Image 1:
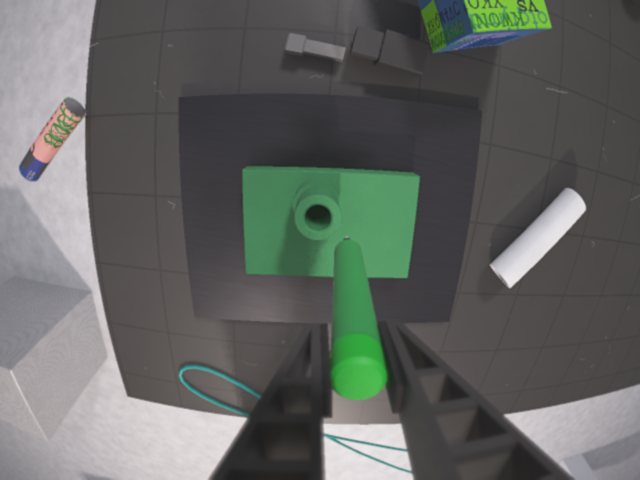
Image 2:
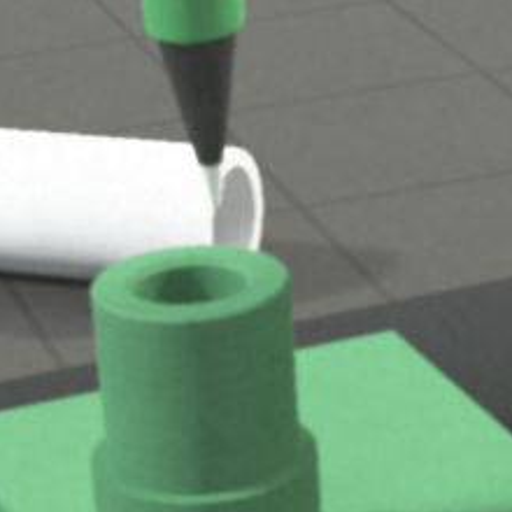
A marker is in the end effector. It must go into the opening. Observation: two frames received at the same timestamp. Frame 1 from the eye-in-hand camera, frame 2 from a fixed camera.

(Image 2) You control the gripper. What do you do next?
Tilt the marker's tail end 4.8° away from the viewer, pivoting on its leading end. Shift the marker 4 mm to the left and 16 mm toward the viewer. Then slide it straight in.
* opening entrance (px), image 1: (318, 218)
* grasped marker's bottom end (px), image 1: (346, 237)
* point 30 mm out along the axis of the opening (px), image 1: (319, 239)
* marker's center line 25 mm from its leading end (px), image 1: (348, 254)
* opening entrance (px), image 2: (190, 279)
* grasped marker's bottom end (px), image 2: (215, 205)
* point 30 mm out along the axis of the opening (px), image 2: (170, 24)
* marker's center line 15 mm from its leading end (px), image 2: (202, 87)
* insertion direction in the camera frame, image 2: [0.06, 0.89, 0.45]
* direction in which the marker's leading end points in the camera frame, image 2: [0.09, 0.85, 0.52]
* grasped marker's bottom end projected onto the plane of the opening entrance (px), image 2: (216, 228)
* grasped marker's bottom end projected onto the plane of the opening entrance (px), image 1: (346, 235)
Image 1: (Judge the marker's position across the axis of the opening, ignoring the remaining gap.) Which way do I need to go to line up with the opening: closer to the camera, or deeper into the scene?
Closer to the camera.
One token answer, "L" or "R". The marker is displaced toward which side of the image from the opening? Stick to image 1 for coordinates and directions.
R
